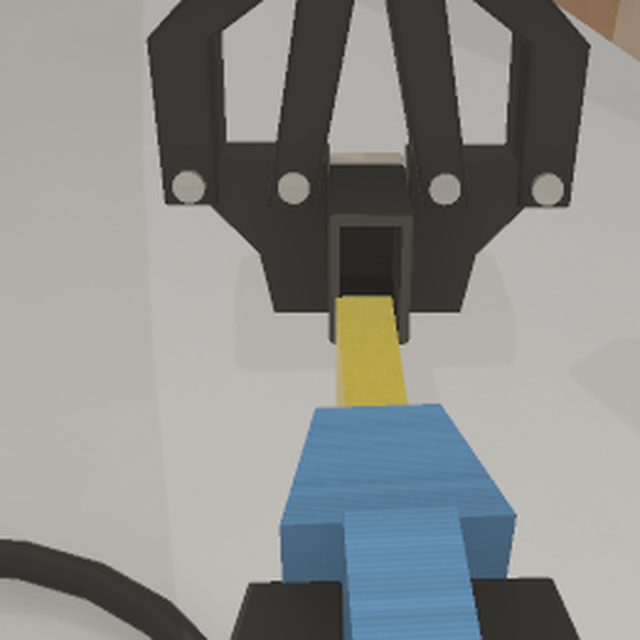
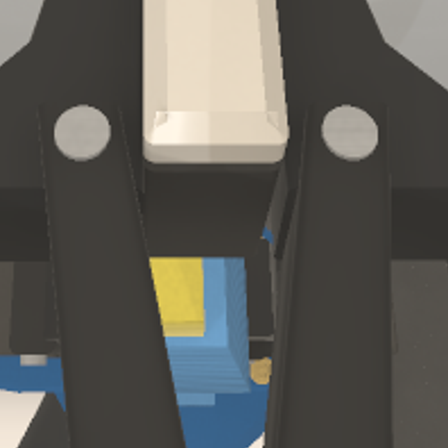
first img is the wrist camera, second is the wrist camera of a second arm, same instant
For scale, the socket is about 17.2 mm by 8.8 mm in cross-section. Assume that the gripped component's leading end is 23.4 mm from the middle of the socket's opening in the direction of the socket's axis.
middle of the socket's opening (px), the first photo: (370, 282)
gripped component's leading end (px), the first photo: (362, 343)
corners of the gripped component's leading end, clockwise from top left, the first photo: (336, 297), (389, 296), (385, 387), (336, 388)
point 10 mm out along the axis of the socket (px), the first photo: (372, 313)
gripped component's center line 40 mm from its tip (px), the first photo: (391, 600)
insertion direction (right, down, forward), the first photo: [-0.05, -0.50, 0.86]
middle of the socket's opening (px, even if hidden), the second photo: (197, 160)
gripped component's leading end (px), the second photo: (175, 255)
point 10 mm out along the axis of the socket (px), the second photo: (193, 195)
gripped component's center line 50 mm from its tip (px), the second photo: (181, 296)
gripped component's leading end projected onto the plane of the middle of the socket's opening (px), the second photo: (182, 182)
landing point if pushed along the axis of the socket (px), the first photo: (358, 267)
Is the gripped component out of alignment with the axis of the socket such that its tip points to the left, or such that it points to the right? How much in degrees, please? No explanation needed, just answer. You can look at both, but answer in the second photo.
left, 2°
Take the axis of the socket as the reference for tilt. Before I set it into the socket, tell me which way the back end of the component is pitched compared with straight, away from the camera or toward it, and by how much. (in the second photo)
Away from the camera by 11°
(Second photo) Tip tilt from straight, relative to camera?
11° toward the camera.
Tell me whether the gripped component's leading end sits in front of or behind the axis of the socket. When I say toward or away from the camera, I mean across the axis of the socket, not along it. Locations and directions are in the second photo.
in front
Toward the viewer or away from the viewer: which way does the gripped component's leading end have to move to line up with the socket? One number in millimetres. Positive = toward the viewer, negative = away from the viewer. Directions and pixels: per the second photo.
-3
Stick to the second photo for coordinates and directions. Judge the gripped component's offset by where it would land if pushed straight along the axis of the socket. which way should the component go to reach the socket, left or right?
right
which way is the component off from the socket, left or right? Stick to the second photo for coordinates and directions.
left
